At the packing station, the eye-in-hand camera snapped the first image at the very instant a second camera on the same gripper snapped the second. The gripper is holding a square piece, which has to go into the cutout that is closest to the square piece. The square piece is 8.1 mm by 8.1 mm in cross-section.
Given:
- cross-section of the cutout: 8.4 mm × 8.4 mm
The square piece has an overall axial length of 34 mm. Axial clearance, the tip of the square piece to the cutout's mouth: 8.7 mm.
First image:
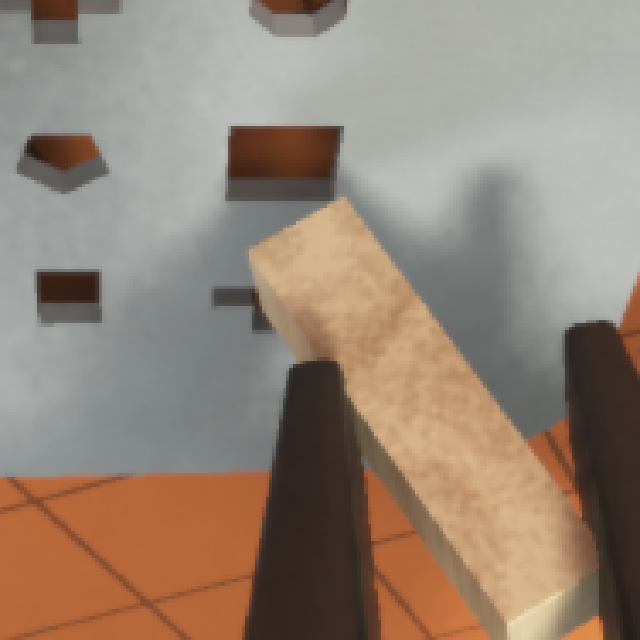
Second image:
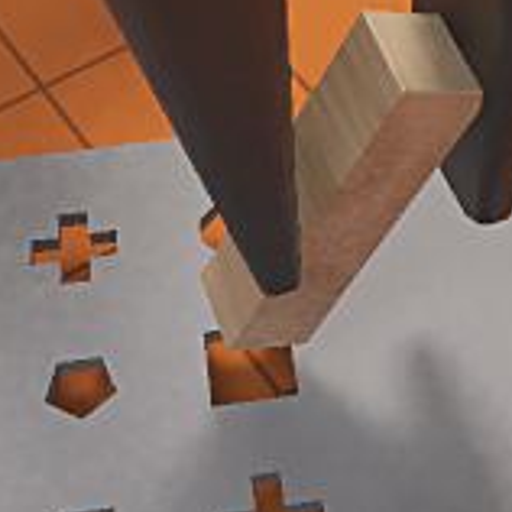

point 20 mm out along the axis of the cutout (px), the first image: [303, 382]
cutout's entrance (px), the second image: [250, 363]
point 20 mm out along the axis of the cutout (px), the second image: [236, 242]
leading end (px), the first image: [301, 253]
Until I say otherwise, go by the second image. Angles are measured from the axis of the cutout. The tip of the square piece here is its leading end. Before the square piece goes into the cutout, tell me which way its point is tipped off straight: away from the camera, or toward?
Toward
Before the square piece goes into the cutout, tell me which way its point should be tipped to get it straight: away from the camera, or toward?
Away
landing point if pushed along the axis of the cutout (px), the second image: [257, 359]
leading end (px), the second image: [252, 311]
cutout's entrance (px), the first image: [283, 164]
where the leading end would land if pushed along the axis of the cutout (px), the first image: [292, 161]
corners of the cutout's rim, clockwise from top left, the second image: [202, 332], [287, 320], [299, 394], [211, 407]
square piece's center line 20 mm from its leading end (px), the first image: [446, 456]
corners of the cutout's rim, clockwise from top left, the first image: [229, 125], [343, 126], [333, 200], [225, 200]
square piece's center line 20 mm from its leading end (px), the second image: [344, 173]
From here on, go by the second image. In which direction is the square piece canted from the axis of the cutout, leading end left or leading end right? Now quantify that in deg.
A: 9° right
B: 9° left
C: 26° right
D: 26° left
D
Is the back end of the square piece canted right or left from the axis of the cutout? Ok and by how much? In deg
26° right
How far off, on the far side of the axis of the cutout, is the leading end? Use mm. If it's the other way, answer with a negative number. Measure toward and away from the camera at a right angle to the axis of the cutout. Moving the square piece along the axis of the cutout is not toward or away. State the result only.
0
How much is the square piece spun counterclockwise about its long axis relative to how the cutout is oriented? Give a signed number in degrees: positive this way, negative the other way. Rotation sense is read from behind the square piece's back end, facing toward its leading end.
13
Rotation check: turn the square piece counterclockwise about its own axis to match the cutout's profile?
no
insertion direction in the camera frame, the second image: [0.01, 0.60, 0.80]
